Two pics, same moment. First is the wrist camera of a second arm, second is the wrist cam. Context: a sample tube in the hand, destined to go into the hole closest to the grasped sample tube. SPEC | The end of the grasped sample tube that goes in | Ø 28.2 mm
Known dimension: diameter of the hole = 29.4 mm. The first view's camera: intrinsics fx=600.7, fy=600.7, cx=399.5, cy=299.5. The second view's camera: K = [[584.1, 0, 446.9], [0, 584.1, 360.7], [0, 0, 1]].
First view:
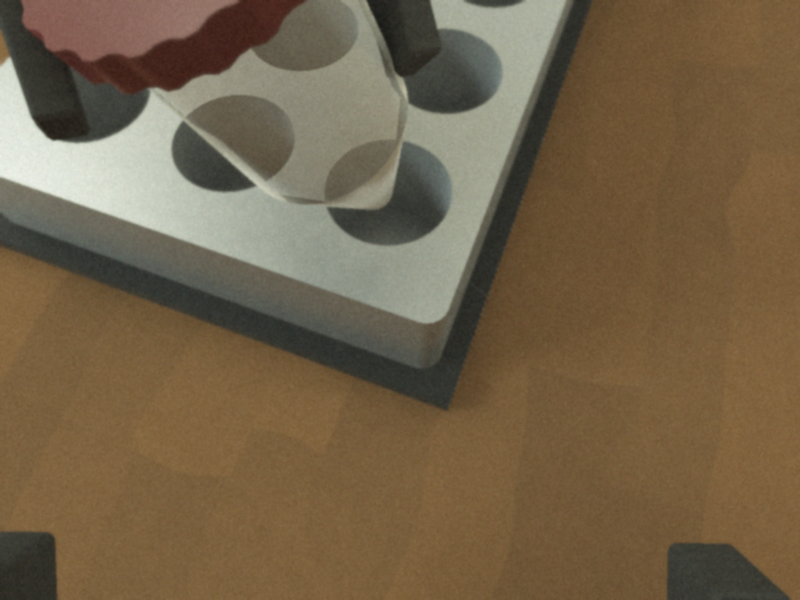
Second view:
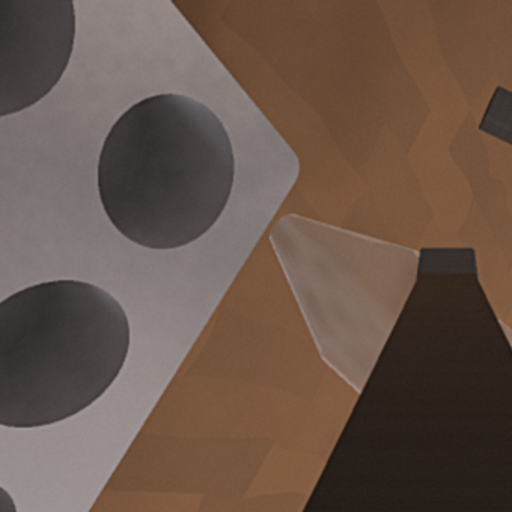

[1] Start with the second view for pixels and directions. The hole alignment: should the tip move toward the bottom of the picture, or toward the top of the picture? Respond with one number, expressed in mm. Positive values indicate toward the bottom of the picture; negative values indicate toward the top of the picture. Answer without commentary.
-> -0.3
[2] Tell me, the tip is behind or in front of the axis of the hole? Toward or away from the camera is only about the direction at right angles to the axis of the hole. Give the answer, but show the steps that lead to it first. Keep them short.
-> The second view: tip at [283, 228], hole at [173, 175]
The first view: tip at [375, 192], hole at [388, 190]
Let g be the gap along the axis, d the offset away from the second view's camera, and s the offset downward in the second view
s ≈ 0.3 mm
In the second view it looks 21.5 mm out along the axis: 0.64 g + 0.77 d = 21.5
In the first view it looks -0.4 mm out along the axis: 0.58 g - 0.8 d + 0.14 s = -0.4
Solving: g = 17.6 mm, d = 13.3 mm
Answer: Behind
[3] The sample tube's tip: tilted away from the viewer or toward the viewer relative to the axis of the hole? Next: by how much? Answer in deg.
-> Toward, 10°
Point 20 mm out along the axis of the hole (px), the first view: [386, 130]
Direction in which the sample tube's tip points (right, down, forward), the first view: [0.29, 0.28, 0.91]
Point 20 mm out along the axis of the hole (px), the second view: [247, 209]
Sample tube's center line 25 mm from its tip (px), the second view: [372, 307]
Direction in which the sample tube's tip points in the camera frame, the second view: [-0.74, -0.65, 0.15]
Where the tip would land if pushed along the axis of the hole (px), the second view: [222, 200]
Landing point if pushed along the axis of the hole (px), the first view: [378, 239]
